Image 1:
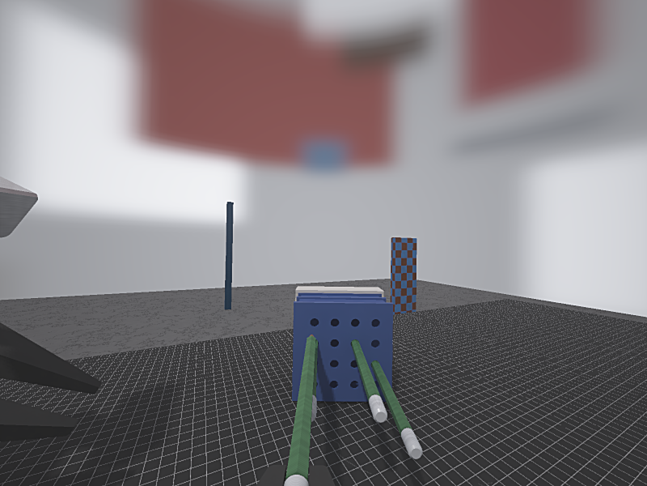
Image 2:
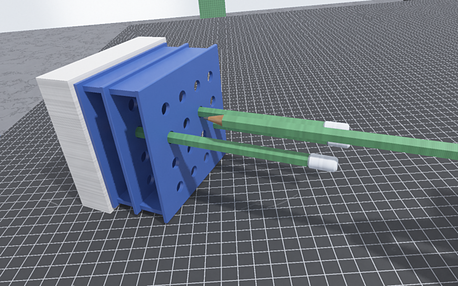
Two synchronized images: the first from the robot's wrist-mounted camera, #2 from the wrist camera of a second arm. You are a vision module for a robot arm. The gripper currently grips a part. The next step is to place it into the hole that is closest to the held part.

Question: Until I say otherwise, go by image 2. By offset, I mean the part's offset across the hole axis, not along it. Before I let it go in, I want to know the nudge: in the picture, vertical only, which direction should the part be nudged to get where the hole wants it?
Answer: Up
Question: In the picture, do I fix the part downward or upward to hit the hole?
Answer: Fix it upward in the picture.
